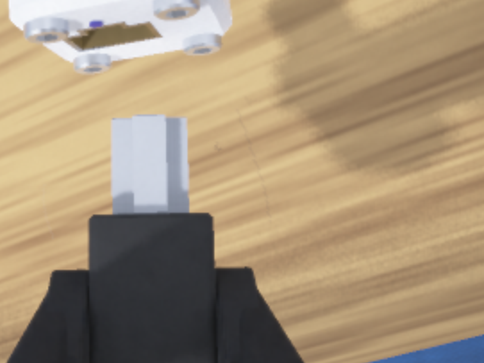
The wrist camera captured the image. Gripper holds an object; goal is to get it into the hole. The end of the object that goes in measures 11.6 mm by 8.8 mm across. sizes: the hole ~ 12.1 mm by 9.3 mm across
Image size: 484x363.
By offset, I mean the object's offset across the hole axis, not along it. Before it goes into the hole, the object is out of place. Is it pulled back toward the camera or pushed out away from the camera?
Pushed out

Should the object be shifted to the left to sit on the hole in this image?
Yes

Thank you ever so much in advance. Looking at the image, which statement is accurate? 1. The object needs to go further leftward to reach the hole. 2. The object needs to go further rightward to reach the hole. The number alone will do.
1

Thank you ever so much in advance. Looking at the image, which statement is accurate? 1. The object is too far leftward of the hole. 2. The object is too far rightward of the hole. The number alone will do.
2

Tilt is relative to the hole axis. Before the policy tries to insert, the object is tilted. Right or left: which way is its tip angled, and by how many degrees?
Right, 5 degrees
